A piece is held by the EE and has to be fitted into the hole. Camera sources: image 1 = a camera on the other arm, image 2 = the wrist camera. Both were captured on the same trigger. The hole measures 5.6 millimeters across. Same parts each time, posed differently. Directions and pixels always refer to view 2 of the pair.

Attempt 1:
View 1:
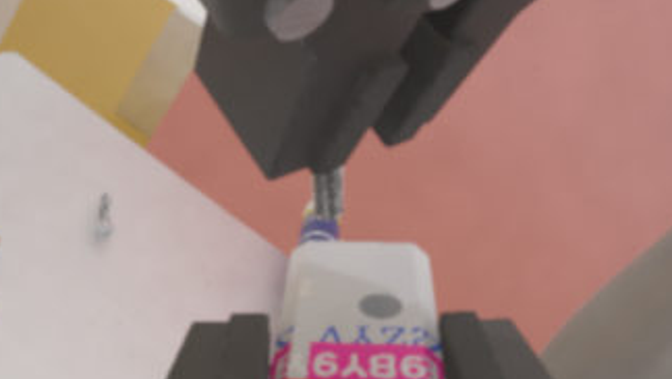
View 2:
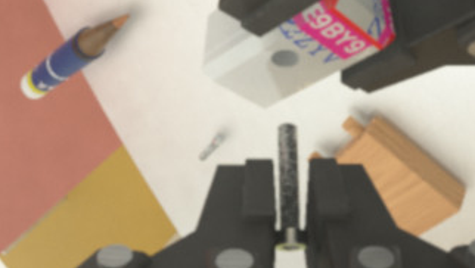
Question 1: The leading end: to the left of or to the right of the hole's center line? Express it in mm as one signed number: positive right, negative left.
0.2
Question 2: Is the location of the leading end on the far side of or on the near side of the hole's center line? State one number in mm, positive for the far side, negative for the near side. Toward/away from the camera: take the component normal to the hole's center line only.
9.3
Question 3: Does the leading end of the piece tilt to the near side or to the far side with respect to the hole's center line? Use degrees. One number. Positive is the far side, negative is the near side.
-1
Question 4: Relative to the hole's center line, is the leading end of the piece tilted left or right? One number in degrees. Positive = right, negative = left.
-1
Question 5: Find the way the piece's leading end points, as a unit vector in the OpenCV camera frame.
[0.01, -0.81, 0.59]

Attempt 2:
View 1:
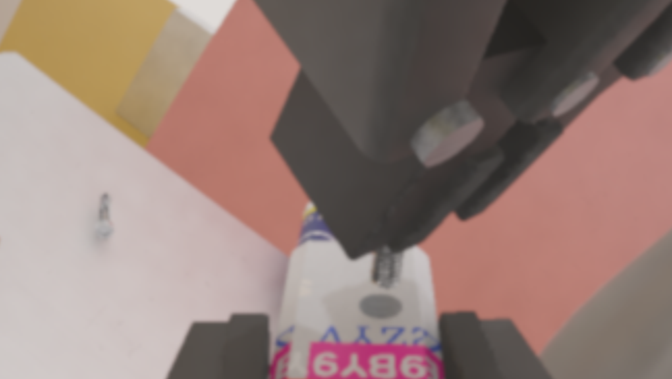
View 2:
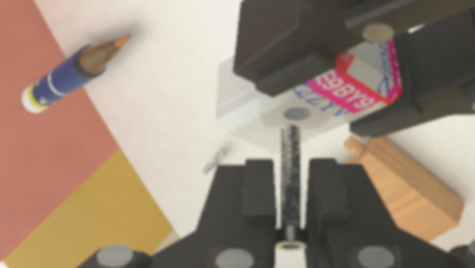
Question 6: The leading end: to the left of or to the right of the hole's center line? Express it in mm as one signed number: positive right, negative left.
-1.4
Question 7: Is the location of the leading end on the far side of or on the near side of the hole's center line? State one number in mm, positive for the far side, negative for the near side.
0.7
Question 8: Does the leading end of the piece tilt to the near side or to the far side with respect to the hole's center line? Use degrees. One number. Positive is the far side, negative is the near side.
3
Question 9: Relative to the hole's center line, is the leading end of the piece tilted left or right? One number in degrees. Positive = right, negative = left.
2
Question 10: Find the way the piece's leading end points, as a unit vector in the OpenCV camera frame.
[0.05, -0.77, 0.63]

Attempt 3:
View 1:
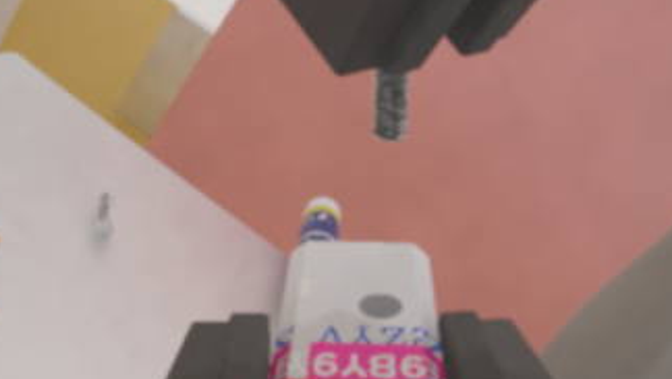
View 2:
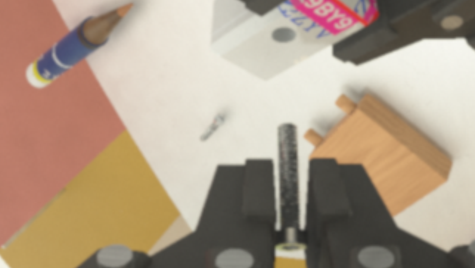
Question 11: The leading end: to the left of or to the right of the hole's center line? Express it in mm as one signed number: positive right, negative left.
0.0
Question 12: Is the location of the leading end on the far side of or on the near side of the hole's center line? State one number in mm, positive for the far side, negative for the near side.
0.0
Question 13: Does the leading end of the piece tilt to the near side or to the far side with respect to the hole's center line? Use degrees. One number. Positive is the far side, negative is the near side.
0
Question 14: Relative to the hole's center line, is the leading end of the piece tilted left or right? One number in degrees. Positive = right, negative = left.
0
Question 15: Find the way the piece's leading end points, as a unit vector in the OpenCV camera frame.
[0.01, -0.81, 0.59]
